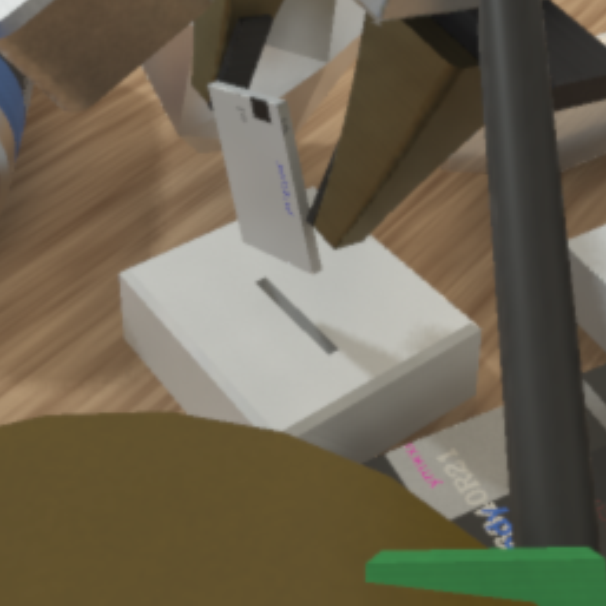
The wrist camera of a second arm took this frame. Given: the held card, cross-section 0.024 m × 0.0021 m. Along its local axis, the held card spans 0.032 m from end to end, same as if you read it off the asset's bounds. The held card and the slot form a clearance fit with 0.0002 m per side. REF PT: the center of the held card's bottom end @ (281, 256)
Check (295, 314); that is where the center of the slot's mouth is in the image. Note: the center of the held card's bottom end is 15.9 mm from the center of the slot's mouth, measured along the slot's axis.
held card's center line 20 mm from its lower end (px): (259, 154)
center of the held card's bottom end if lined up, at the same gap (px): (296, 248)
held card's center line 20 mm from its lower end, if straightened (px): (280, 167)
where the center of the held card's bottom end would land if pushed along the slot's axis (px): (281, 322)
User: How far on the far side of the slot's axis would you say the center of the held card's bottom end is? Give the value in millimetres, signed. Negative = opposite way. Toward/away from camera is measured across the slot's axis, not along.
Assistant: -2
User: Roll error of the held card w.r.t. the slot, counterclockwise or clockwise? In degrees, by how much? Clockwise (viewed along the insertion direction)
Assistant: 0°
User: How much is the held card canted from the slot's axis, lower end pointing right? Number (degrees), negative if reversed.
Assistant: 11
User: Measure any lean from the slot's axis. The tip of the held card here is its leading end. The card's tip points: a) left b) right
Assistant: b
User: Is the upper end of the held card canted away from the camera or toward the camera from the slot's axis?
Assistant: away
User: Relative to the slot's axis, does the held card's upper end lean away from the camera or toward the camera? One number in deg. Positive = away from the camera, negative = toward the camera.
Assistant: 16
